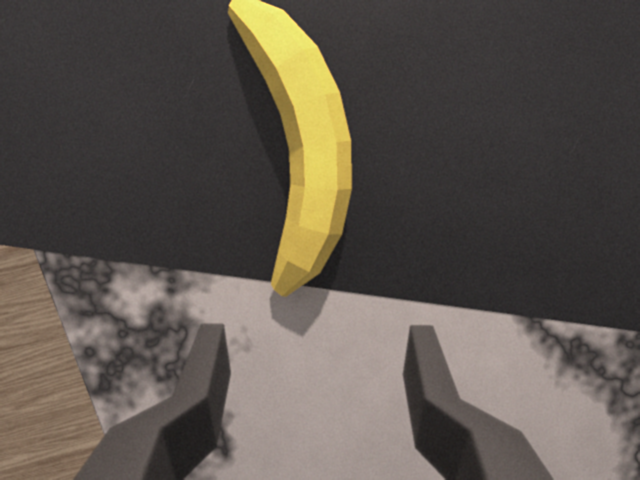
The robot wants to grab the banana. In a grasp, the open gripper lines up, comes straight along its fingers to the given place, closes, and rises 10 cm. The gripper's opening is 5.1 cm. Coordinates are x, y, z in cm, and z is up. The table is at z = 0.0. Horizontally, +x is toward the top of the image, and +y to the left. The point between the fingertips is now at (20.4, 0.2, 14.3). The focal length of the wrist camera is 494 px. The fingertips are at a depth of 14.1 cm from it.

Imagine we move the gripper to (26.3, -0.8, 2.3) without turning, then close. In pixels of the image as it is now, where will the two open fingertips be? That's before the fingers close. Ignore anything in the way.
(288, 146) and (388, 147)

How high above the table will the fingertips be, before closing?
2.3 cm

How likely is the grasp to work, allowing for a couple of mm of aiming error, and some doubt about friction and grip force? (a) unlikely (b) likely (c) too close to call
c

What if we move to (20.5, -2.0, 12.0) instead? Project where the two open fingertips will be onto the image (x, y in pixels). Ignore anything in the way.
(306, 318) and (459, 319)

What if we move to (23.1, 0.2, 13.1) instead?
(232, 248) and (401, 250)

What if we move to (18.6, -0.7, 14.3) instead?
(257, 407) and (432, 408)

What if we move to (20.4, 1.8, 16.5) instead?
(143, 384) and (353, 385)

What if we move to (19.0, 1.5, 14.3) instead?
(183, 395) and (358, 396)

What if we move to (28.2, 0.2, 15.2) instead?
(211, 58) and (421, 60)
